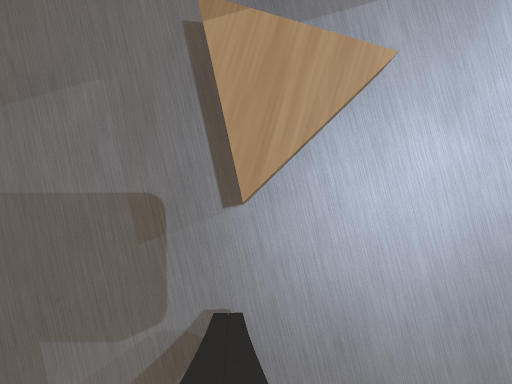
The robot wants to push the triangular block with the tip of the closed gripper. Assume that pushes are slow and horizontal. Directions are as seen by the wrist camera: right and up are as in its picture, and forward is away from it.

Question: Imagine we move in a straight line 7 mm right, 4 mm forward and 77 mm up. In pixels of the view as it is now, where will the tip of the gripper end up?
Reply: [249, 111]

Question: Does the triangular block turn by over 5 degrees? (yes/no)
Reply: yes

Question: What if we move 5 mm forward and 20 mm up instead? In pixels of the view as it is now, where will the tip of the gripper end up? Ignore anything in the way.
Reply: [229, 264]

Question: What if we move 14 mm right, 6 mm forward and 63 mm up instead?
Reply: [266, 148]
